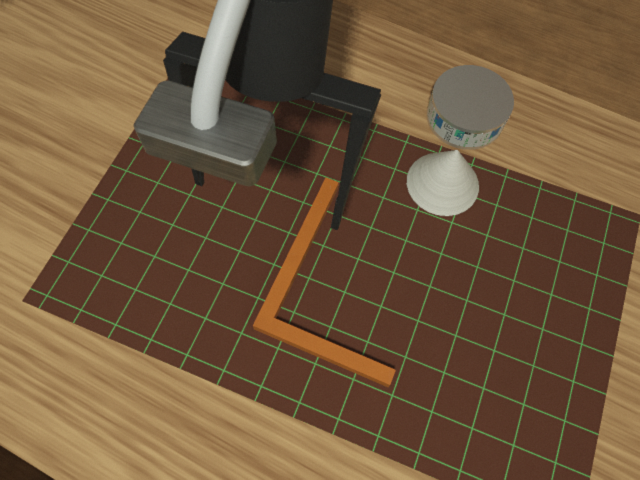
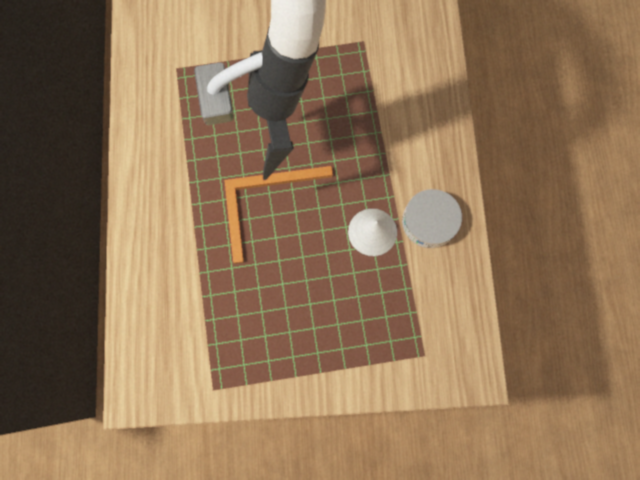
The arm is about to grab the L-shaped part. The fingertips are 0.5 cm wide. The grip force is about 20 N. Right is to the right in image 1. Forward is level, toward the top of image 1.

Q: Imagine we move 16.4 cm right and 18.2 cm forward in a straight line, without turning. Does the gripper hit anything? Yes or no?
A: No
